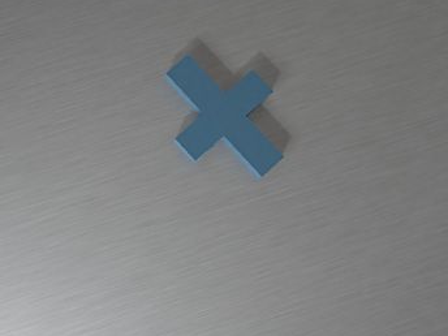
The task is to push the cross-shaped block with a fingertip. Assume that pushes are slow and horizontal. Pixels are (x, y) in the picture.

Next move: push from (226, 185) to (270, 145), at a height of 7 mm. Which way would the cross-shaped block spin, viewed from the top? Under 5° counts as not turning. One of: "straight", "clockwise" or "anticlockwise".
anticlockwise
